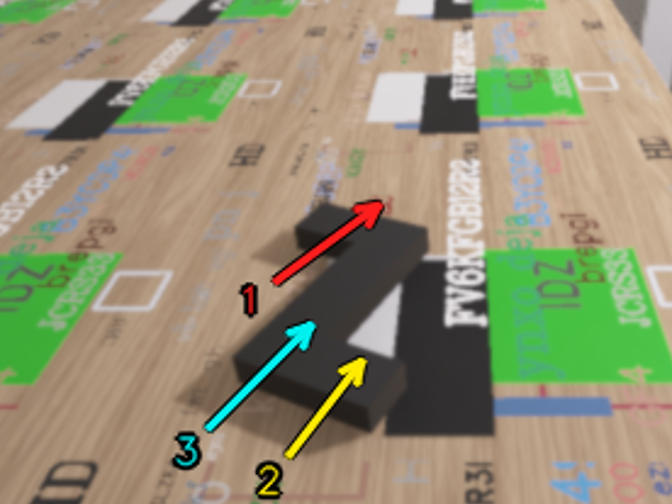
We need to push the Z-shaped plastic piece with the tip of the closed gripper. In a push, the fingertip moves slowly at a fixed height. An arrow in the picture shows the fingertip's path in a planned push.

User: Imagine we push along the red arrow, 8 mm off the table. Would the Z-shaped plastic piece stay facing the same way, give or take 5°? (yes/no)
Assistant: no
